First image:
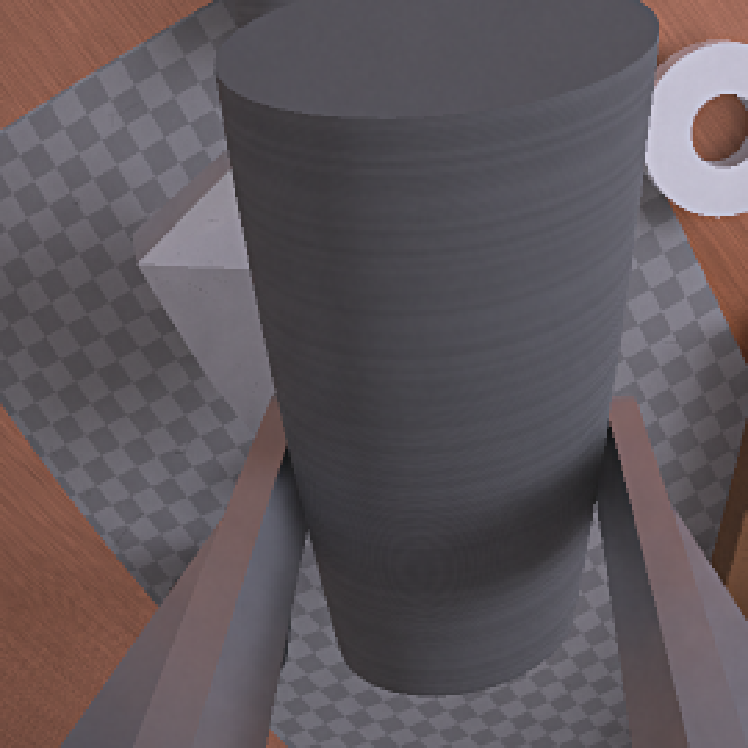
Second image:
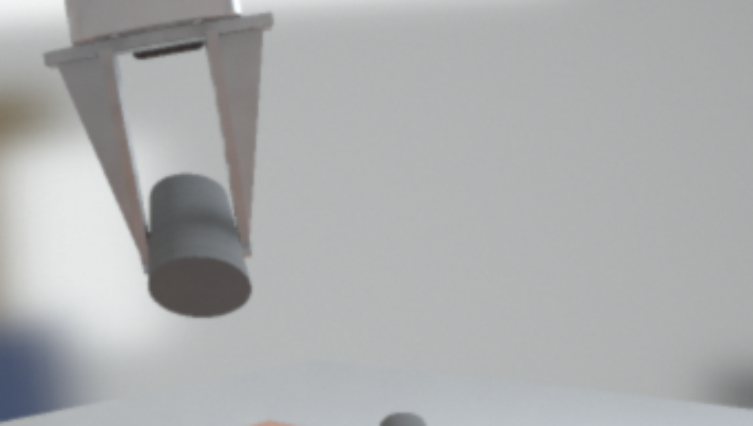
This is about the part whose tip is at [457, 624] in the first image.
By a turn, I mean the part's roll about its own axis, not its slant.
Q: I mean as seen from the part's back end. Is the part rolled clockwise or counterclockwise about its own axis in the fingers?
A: Counterclockwise
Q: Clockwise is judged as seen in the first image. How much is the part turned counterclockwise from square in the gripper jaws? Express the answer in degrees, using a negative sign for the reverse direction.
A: 15
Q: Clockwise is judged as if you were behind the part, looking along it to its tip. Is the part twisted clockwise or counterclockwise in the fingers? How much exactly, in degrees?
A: 15° counterclockwise
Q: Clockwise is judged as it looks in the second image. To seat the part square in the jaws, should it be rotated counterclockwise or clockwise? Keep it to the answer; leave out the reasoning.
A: Counterclockwise
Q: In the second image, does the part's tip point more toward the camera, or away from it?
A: Toward
